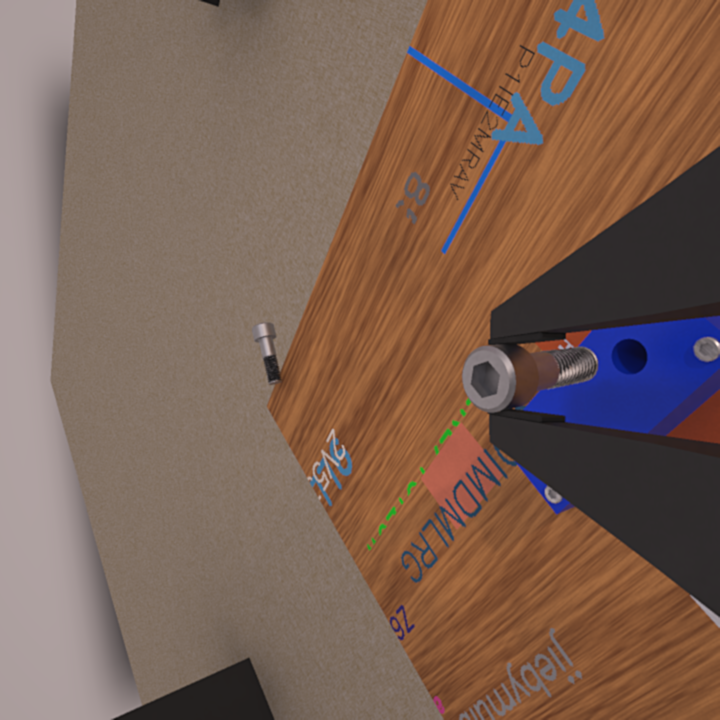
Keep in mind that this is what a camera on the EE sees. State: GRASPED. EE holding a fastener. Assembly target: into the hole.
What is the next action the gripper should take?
It's lined up and straight, so slide it straight in.
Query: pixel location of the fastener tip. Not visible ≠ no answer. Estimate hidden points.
(582, 364)
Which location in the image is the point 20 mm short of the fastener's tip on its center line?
(539, 371)
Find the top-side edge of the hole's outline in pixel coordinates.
(625, 338)
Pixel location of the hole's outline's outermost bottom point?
(632, 374)
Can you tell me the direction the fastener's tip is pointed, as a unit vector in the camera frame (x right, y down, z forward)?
[0.78, -0.09, 0.61]
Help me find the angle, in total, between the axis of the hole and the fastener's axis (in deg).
0
